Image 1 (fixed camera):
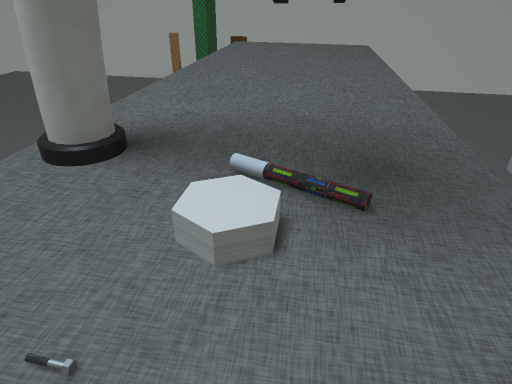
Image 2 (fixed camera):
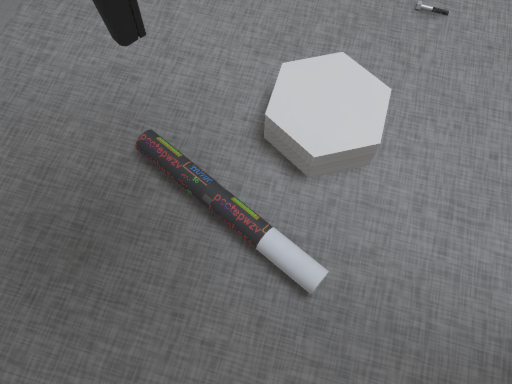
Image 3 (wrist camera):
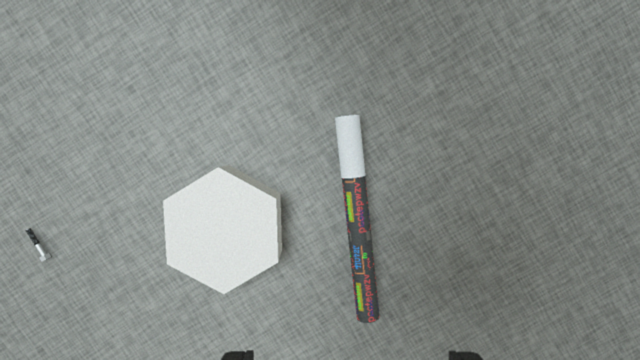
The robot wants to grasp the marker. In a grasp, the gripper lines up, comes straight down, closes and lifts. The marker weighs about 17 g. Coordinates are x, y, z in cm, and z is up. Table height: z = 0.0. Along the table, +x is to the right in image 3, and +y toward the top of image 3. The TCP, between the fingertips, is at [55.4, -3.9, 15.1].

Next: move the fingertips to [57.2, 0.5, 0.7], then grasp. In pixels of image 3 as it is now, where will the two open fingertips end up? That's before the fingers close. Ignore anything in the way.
[315, 177] and [407, 177]

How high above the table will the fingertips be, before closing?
0.7 cm

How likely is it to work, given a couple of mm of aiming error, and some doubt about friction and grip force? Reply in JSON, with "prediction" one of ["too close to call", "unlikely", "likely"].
{"prediction": "likely"}

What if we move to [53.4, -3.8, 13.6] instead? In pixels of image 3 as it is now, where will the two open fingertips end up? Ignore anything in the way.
[204, 331] and [377, 332]
